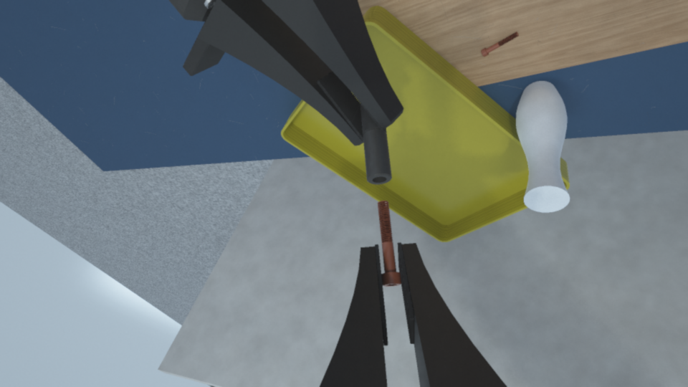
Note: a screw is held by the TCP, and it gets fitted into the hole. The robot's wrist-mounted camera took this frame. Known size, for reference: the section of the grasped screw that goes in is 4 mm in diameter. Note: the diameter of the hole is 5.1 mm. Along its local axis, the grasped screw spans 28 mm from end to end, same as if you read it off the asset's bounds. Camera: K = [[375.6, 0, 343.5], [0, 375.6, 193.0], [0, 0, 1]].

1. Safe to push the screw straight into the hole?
Yes. It's lined up and straight, so guide it straight in.
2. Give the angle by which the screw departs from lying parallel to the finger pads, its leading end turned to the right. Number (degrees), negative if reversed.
0
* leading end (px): [383, 202]
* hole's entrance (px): [379, 179]
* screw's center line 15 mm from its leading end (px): [387, 244]
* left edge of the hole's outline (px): [372, 180]
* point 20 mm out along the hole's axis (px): [385, 233]
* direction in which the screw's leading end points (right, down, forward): [-0.06, -0.92, 0.38]
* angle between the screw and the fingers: 31°
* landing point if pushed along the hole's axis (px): [380, 179]
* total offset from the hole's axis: 0 mm
